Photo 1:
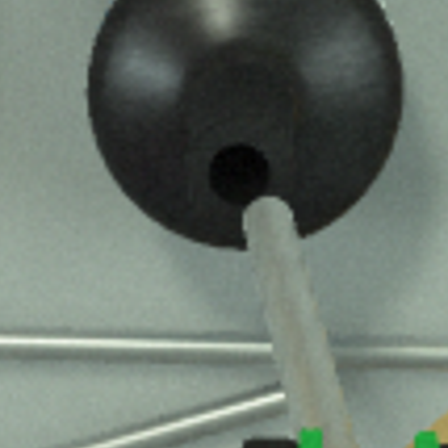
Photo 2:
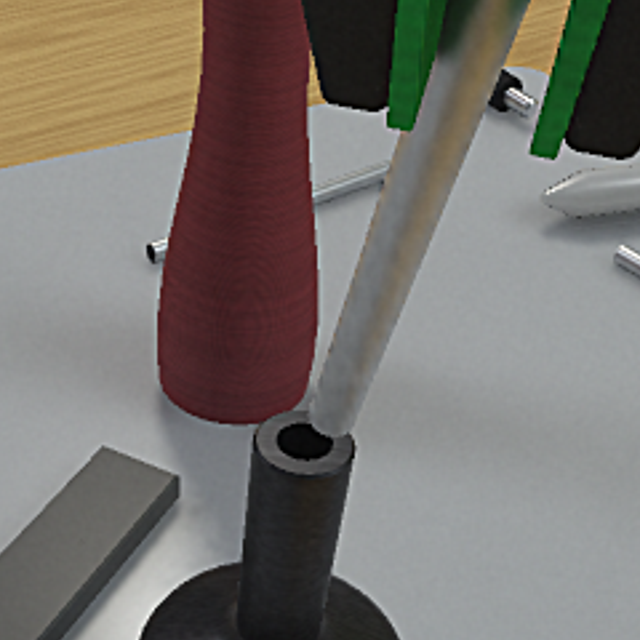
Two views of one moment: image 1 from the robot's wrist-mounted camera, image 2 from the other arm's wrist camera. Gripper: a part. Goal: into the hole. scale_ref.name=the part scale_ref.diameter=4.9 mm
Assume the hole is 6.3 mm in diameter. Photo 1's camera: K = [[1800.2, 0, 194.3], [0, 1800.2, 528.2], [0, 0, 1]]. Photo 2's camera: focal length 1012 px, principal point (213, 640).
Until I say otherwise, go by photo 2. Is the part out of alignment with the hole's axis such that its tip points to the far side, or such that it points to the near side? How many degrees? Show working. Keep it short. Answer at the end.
If it were straight, the part would be seen about 52° from end-on
It's seen about 35° from end-on
Its tail end leans 52 - 35 = 17° to the near side, so its tip points to the far side
Answer: far side, 17°
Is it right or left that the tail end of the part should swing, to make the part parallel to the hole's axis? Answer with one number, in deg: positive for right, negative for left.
-6
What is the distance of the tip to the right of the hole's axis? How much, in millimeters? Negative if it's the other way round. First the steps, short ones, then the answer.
Tip at (332, 416), hole at (304, 441)
Gap along the axis ≈ 6.5 mm
Pushed straight in, it lands at (324, 463)
Its miss has a component of 22.8 px right
Scale that way ≈ 9.22 px/mm
Offset = 22.8 / 9.22 = 2.5 mm
Answer: 2.5
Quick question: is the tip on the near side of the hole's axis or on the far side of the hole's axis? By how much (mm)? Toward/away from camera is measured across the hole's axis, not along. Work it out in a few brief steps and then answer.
Photo 2: tip at (332, 416), hole at (304, 441)
Photo 1: tip at (267, 218), hole at (239, 174)
Let g be the gap along the axis, d the offset away from photo 2's camera, and s the offset to the right in photo 2
s ≈ 2.5 mm
In photo 2 it looks 2.9 mm out along the axis: 0.77 g + 0.64 d - 0.01 s = 2.9
In photo 1 it looks 4.1 mm out along the axis: 0.23 g - 0.95 d - 0.18 s = 4.1
Solving: g = 6.5 mm, d = -3.2 mm
Answer: near side, 3.2 mm
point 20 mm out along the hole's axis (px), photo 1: (235, 226)
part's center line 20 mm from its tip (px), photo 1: (297, 335)
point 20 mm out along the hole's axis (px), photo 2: (328, 276)
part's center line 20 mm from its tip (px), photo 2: (380, 284)
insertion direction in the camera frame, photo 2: [-0.04, 0.62, 0.78]
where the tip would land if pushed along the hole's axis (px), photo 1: (267, 202)
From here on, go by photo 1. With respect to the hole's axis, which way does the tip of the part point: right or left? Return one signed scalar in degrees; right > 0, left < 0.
-8
